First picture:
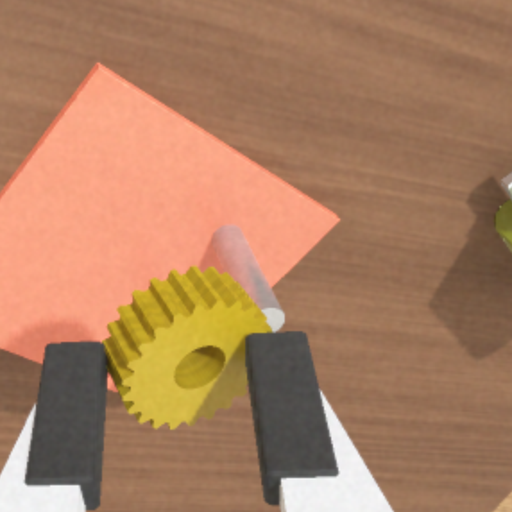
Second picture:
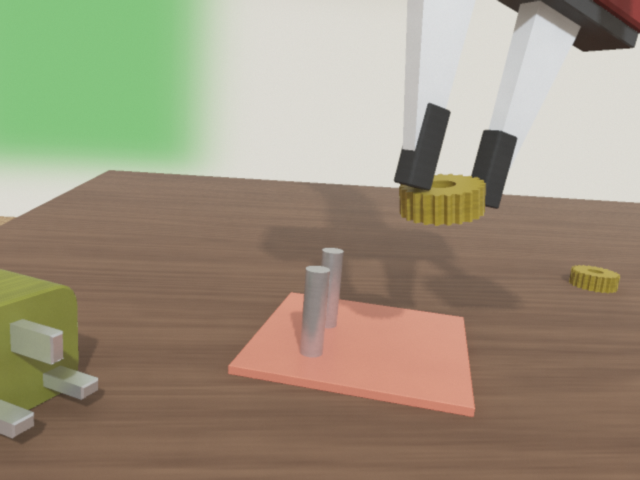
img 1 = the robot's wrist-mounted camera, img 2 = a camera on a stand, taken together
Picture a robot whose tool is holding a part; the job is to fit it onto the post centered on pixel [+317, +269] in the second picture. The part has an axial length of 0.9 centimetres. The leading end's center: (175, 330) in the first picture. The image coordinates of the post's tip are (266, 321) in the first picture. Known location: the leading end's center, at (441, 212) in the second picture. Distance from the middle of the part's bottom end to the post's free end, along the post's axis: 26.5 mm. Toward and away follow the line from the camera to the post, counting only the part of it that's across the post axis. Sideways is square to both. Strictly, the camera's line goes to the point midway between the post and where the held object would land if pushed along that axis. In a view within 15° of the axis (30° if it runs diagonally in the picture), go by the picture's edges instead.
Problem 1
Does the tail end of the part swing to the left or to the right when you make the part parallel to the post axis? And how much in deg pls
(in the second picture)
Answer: right, 8°
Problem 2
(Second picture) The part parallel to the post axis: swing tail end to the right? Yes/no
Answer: yes
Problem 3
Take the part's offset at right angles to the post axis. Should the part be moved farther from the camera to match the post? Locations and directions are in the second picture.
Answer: Yes
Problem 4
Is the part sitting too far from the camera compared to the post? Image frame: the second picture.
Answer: No
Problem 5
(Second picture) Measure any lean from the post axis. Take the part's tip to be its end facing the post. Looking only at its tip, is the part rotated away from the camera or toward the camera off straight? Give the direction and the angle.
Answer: Away from the camera, 8°
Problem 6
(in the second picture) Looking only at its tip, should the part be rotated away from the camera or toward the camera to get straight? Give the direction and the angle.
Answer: Toward the camera, 8°
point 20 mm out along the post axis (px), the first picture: (298, 389)
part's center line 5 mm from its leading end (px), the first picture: (188, 349)
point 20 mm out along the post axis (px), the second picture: (322, 214)
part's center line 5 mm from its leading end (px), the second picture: (441, 197)
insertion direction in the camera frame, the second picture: [-0.08, 0.97, 0.23]
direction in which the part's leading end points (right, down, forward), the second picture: [0.08, 0.93, 0.35]
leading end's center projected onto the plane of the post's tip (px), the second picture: (431, 289)
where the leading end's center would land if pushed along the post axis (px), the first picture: (146, 237)
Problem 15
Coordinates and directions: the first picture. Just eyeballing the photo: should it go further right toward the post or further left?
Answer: It should go further right.
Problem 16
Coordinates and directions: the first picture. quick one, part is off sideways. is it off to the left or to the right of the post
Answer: to the left
